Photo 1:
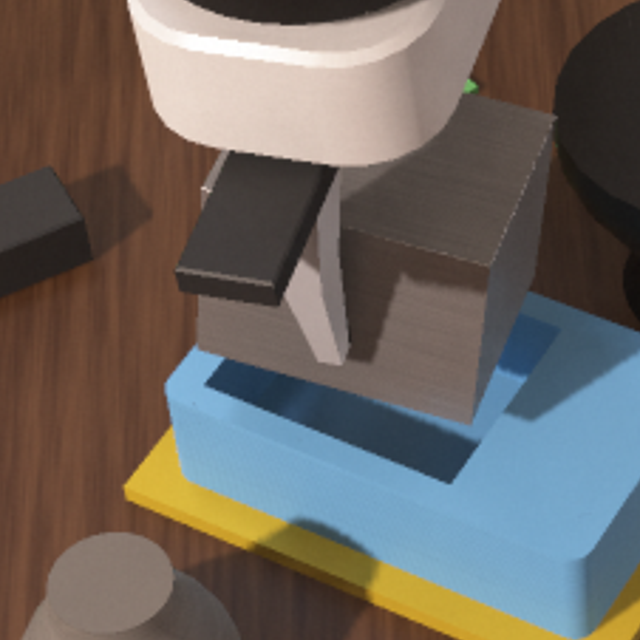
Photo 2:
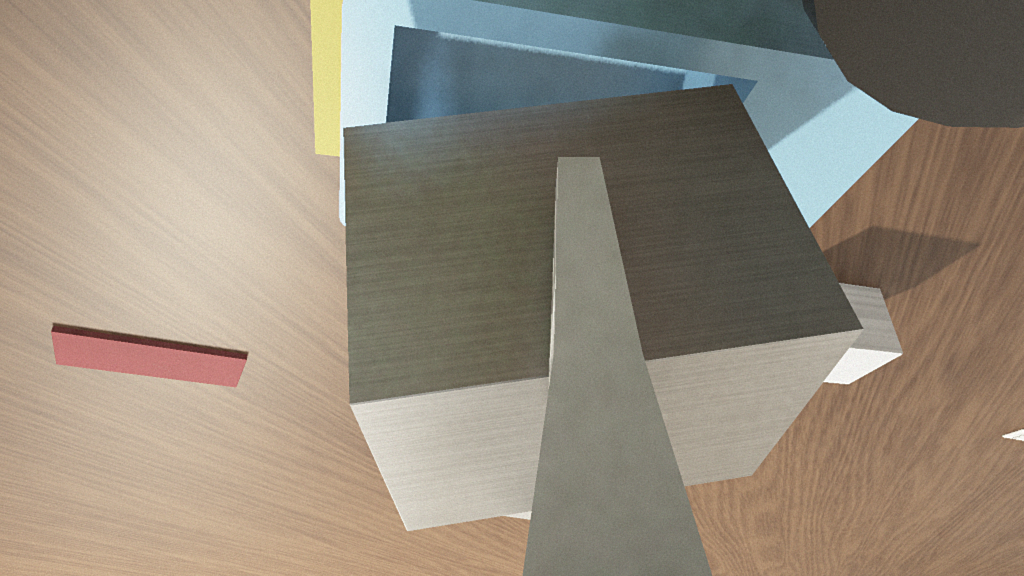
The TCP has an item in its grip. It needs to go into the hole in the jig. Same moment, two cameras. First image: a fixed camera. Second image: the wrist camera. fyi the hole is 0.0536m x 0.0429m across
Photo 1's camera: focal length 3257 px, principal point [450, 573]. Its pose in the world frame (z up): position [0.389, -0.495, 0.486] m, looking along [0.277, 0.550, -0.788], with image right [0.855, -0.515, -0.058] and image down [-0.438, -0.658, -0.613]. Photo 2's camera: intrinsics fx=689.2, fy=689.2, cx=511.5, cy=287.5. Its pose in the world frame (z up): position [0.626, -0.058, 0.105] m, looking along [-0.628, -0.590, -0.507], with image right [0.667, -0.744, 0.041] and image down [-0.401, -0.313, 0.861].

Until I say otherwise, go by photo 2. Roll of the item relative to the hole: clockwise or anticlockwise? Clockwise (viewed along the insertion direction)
Anticlockwise
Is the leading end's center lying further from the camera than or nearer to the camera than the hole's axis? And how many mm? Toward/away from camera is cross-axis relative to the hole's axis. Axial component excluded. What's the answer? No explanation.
Nearer, 0.6 mm
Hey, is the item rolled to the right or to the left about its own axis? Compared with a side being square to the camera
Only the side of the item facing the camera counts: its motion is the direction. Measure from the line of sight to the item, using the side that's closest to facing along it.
Right
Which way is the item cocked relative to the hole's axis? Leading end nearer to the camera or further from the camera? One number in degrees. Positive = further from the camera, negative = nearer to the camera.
4
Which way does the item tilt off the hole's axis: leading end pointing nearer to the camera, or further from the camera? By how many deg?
Further, 4 degrees
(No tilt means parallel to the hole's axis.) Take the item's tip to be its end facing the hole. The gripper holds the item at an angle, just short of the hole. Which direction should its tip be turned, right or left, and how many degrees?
Right, 7 degrees
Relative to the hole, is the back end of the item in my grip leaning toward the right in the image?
Yes
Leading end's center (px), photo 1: [368, 312]
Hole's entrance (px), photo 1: [383, 357]
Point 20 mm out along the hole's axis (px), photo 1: [375, 284]
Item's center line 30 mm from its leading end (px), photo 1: [378, 193]
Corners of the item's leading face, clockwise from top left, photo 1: [271, 204], [534, 275], [470, 426], [196, 350]
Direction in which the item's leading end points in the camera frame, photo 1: [-0.08, 0.65, 0.76]
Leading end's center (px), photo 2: [538, 210]
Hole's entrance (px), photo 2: [547, 155]
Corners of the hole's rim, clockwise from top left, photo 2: [394, 25], [758, 80], [648, 241], [377, 215]
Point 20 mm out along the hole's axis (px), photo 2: [556, 255]
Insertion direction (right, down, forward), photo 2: [-0.04, -0.86, 0.51]
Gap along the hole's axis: 11.5 mm
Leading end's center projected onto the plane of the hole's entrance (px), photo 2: [534, 154]
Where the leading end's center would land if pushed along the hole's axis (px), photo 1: [373, 353]
